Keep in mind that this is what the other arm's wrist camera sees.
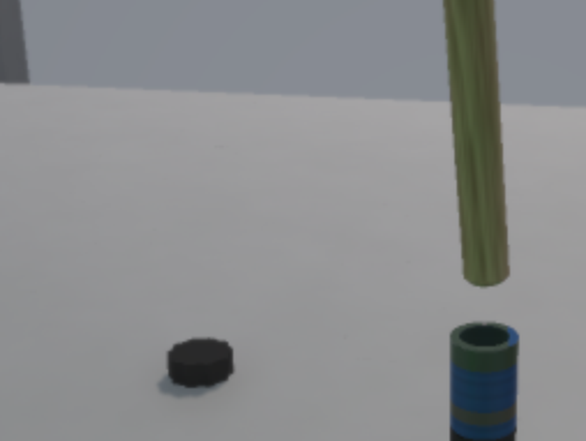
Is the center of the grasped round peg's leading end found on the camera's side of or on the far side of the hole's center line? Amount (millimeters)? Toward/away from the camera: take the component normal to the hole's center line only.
2 mm to the camera's side

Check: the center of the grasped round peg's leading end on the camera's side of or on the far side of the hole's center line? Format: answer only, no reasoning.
Camera's side

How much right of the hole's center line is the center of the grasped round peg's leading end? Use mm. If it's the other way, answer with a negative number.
0

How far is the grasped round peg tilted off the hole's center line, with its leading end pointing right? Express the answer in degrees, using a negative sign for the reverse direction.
4

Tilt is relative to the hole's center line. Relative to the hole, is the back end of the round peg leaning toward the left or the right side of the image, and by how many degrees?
Toward the left side, 4 degrees
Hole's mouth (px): (484, 335)
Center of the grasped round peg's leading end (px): (486, 280)
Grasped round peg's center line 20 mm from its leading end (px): (477, 131)
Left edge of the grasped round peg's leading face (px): (469, 281)
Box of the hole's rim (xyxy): [459, 325, 509, 346]
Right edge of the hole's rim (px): (509, 336)
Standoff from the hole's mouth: 9 mm
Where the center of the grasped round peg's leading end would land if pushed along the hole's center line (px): (485, 342)
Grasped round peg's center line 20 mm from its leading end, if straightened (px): (489, 131)
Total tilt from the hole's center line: 4 degrees
